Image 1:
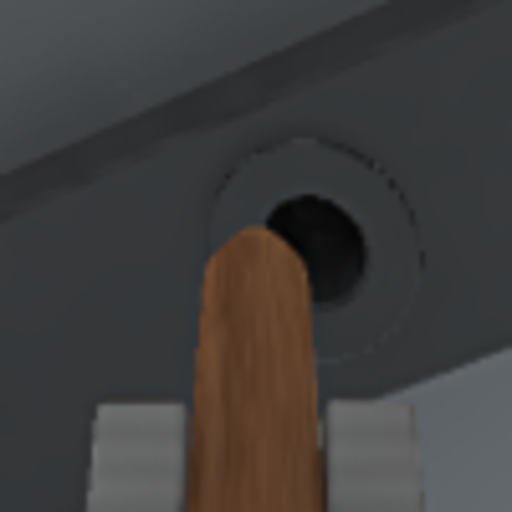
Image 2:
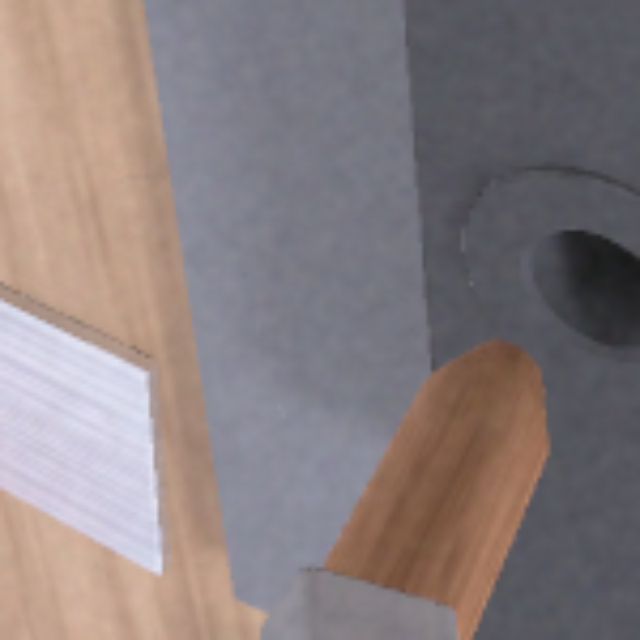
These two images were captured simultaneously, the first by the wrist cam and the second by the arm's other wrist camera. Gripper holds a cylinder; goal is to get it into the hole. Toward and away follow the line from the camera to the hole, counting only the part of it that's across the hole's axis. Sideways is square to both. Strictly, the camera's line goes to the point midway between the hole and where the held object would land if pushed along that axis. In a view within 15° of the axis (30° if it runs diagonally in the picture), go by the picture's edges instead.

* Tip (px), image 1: (256, 256)
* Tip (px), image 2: (506, 373)
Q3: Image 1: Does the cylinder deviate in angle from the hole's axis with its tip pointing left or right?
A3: Left
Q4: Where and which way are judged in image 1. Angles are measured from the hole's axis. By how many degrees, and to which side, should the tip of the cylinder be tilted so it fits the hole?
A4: 11° to the right
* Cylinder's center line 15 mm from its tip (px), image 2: (448, 492)
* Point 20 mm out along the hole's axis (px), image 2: (507, 472)
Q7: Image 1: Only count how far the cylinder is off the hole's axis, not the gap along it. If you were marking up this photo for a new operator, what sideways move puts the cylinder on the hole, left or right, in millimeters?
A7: Right, 5.8 mm
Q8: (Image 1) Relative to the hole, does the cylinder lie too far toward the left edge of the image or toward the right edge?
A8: It lies too far toward the left edge.
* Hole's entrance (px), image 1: (311, 252)
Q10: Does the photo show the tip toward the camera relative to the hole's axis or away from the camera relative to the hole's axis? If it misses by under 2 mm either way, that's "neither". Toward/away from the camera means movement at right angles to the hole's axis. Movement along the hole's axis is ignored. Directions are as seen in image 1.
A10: neither
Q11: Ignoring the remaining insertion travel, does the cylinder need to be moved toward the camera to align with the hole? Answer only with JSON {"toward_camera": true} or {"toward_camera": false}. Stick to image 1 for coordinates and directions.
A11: {"toward_camera": false}
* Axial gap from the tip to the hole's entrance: 8.7 mm
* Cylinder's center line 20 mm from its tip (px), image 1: (256, 355)
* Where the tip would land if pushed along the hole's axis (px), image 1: (270, 222)
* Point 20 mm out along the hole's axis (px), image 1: (280, 341)
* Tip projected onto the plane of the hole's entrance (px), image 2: (543, 303)
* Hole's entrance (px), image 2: (596, 296)
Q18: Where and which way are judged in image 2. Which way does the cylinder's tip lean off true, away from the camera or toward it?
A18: Away
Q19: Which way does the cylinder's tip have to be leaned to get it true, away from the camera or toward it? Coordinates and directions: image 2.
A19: Toward
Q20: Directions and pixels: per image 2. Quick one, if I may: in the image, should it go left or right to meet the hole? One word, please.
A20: right
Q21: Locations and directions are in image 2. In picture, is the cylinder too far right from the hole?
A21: No
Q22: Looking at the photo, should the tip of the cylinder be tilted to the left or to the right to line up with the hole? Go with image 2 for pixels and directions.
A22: To the right.
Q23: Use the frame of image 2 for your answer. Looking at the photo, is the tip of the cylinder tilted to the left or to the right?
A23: To the left.
